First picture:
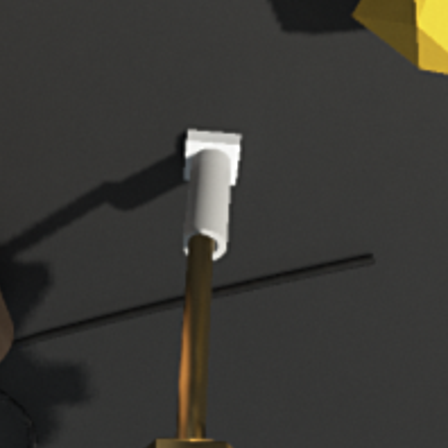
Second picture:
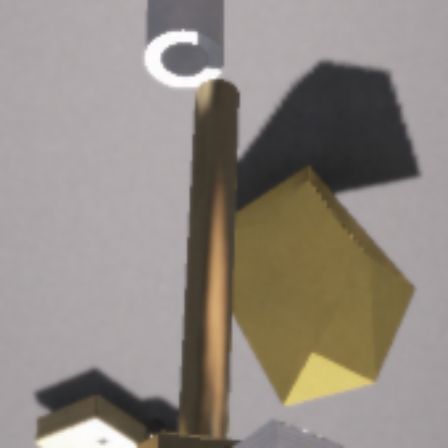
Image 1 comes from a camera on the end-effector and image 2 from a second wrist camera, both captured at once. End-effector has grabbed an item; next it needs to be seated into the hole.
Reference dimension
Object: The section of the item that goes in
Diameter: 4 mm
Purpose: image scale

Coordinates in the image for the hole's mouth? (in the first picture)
(204, 245)
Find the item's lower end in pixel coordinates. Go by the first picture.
(201, 240)
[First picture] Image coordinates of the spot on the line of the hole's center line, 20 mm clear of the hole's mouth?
(197, 342)
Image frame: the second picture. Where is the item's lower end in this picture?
(217, 90)
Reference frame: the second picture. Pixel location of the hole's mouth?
(184, 59)
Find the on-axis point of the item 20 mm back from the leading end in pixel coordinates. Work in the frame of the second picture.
(210, 269)
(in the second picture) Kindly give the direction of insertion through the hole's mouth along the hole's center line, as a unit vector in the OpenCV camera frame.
[-0.03, -0.87, 0.48]
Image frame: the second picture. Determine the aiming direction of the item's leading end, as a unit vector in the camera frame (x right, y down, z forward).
[0.00, -0.87, 0.49]
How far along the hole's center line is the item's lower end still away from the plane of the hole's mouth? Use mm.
2 mm
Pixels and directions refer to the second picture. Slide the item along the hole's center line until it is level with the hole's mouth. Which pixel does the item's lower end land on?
(217, 73)
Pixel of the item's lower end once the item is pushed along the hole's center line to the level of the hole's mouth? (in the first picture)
(201, 230)
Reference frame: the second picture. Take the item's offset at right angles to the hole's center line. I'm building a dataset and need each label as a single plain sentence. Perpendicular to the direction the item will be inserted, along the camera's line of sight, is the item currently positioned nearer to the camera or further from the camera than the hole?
It is positioned further from the camera.
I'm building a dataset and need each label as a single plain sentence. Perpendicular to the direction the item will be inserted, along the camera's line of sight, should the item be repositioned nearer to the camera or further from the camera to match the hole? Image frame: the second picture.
It should be repositioned nearer to the camera.
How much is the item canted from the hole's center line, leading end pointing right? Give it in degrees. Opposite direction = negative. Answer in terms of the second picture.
2
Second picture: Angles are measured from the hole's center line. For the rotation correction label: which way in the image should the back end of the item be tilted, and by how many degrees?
Right, 2°
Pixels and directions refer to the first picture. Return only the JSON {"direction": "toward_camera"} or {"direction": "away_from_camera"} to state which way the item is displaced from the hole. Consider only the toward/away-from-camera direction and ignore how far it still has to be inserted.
{"direction": "toward_camera"}
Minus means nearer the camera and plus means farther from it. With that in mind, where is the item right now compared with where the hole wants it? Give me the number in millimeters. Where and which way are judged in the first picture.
-3 mm
